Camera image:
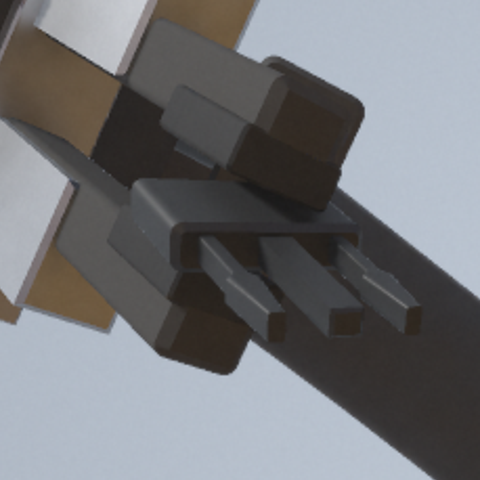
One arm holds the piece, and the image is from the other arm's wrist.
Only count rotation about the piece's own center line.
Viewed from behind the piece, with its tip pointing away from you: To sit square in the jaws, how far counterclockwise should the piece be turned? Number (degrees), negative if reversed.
24
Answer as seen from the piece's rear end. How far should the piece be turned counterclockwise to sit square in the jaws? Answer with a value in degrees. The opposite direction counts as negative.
24
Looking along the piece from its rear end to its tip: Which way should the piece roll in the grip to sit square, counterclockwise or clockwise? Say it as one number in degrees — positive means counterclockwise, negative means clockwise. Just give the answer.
24
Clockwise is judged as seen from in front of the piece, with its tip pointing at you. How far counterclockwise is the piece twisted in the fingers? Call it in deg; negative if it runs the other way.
24
